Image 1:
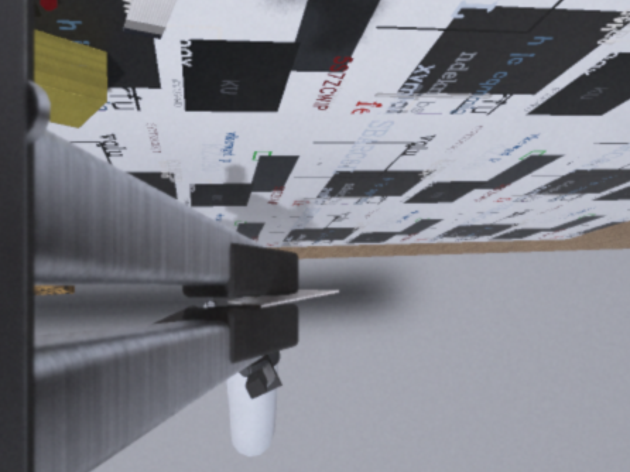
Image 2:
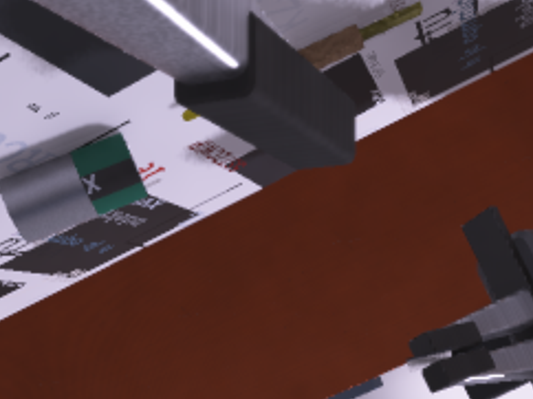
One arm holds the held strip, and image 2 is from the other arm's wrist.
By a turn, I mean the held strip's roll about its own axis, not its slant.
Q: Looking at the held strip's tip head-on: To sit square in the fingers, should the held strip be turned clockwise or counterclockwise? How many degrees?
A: Counterclockwise, 10°

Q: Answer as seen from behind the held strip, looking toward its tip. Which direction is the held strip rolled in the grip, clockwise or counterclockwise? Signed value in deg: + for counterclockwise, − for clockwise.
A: 10

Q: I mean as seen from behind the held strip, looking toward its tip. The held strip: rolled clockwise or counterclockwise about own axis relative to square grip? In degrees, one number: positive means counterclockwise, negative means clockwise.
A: 10

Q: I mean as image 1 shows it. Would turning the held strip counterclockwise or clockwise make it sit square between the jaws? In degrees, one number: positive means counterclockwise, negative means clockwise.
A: -10
